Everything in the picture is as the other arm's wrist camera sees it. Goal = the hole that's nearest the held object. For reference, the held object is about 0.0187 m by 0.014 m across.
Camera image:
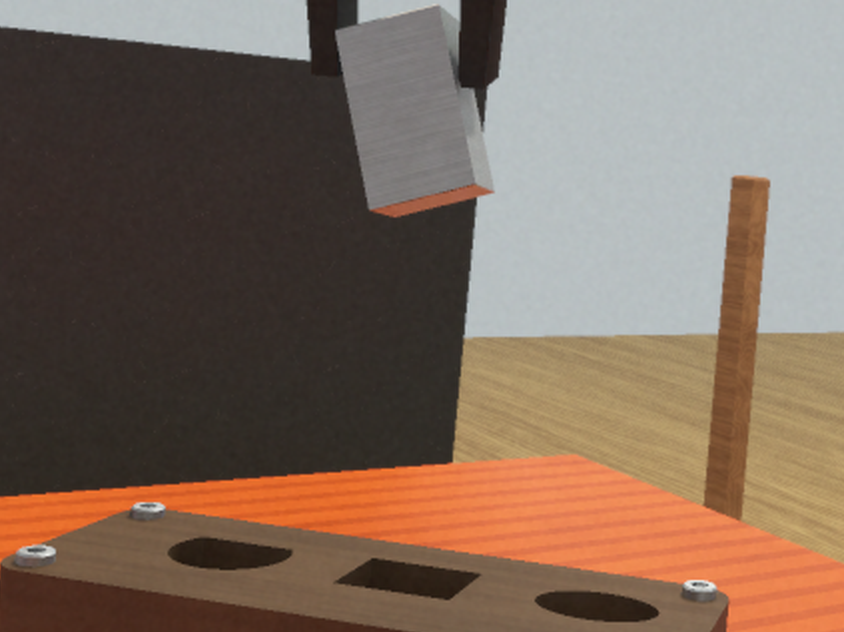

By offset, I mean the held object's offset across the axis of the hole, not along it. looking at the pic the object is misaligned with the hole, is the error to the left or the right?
to the left
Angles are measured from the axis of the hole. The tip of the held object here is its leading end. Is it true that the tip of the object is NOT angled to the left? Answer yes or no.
yes
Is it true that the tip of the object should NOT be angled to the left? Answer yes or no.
no
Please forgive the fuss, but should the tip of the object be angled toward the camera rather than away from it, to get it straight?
No
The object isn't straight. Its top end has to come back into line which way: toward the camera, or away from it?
toward
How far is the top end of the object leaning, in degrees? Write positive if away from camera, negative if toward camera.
+12°
